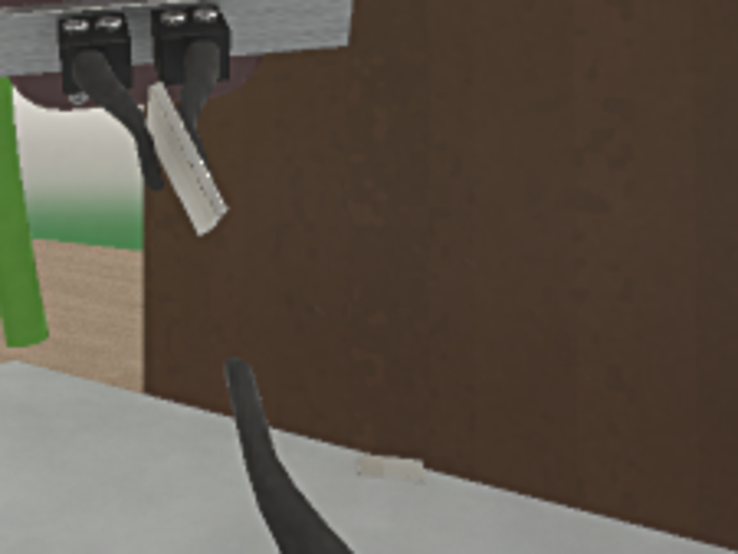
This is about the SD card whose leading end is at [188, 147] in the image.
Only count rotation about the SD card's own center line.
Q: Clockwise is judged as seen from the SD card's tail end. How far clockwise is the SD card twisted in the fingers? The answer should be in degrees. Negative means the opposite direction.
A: 20
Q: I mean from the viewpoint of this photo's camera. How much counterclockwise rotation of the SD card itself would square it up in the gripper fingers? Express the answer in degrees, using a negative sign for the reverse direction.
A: -20
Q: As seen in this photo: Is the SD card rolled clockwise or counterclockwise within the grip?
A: counterclockwise
